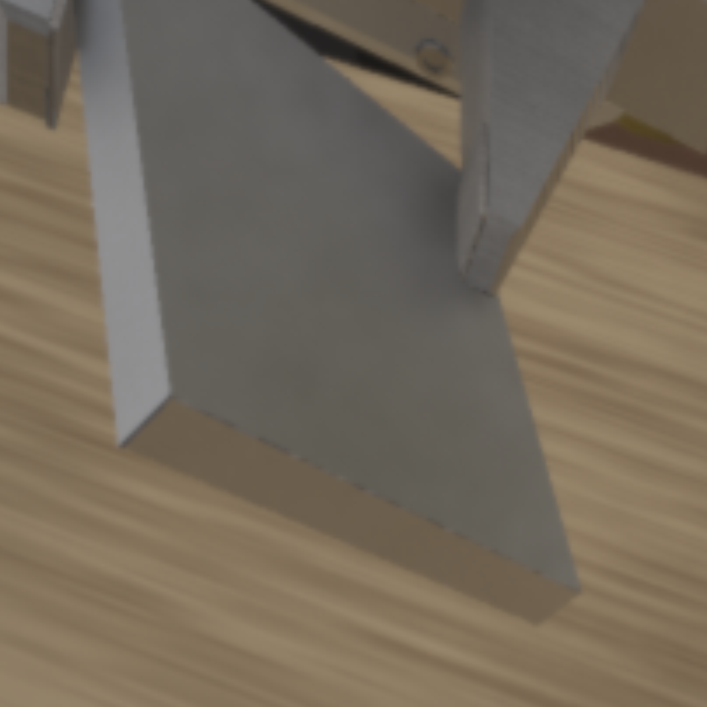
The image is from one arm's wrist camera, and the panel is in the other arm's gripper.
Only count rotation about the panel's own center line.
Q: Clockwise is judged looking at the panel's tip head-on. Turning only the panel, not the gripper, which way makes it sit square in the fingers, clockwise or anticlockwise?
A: anticlockwise
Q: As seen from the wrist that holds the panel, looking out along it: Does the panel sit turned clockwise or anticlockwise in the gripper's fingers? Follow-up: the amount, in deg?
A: 23° anticlockwise
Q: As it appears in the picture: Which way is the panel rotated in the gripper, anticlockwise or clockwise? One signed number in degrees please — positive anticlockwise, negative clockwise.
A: -23
